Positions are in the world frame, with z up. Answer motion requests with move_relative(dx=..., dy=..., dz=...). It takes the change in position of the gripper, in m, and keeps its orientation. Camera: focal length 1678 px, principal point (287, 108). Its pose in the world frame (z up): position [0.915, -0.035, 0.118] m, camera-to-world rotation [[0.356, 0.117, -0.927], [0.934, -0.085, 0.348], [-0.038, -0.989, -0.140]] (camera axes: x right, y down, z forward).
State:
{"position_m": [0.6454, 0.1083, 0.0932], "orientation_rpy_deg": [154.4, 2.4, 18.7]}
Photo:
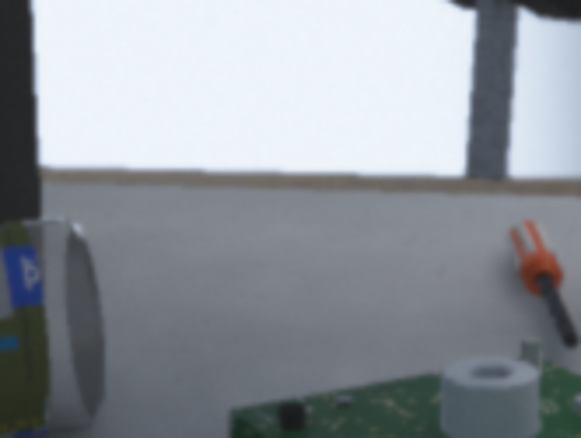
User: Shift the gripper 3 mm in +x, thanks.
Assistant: move_relative(dx=0.0030, dy=0.0000, dz=0.0000)

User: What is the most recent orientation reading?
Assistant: [154.4, 2.4, 18.7]
